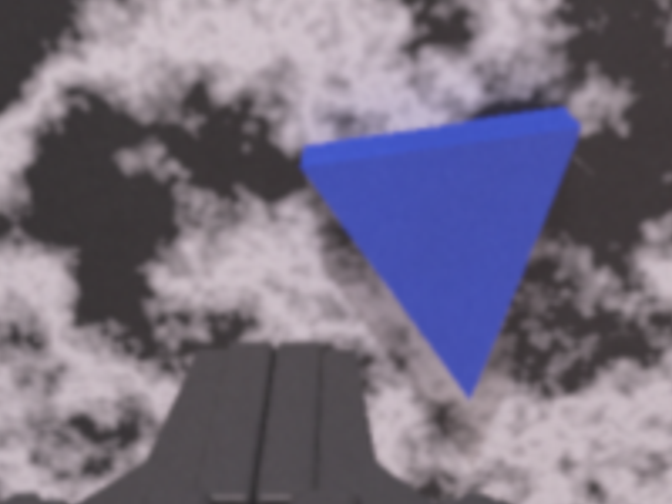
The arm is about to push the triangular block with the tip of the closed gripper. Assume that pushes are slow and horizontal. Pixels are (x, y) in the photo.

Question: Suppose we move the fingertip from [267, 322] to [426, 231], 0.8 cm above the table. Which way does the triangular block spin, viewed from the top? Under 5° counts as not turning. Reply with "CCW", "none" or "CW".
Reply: none
